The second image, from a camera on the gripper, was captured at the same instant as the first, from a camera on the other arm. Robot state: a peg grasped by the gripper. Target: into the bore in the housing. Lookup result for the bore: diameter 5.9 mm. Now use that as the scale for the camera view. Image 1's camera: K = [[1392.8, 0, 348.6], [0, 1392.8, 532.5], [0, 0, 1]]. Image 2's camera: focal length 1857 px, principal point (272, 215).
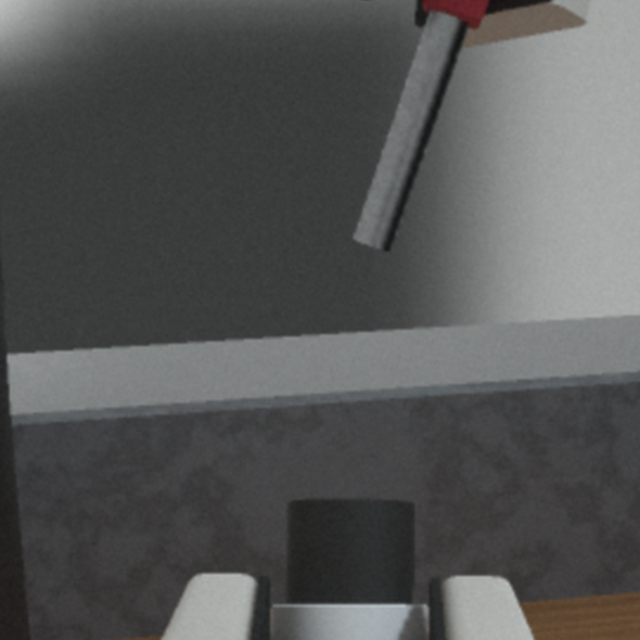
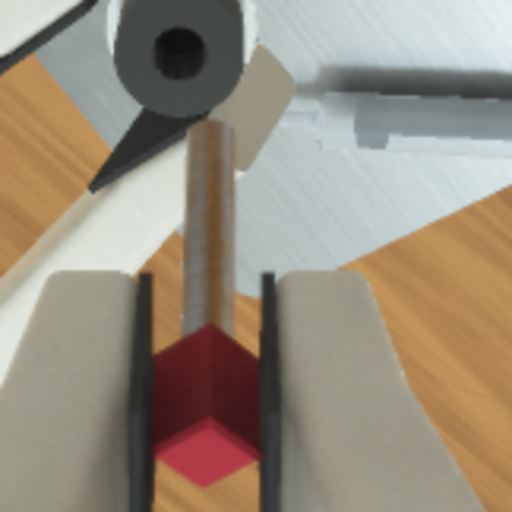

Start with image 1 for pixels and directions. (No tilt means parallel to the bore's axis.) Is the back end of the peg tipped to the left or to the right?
right
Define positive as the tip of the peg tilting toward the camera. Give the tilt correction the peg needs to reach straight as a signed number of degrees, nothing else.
18
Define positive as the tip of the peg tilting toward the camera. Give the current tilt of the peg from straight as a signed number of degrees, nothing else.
-18
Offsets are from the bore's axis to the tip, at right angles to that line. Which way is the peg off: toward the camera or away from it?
Away from the camera, 2.9 mm.
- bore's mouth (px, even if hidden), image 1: (350, 503)
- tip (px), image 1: (372, 245)
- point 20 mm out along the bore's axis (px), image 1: (352, 329)
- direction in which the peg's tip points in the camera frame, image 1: [-0.33, 0.91, 0.24]
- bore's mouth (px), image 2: (179, 53)
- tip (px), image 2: (210, 137)
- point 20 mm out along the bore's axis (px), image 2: (175, 107)
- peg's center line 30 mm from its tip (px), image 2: (206, 386)
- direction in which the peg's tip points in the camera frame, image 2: [-0.01, -0.72, 0.69]
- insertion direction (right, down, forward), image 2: [-0.03, -0.35, 0.94]
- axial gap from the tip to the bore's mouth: 30.6 mm
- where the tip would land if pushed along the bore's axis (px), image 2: (212, 51)
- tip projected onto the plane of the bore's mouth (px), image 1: (369, 505)
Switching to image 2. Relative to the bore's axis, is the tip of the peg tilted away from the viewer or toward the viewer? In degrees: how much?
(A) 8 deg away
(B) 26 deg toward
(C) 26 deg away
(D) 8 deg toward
B
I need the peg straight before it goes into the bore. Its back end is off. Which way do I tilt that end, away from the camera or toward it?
Toward the camera.
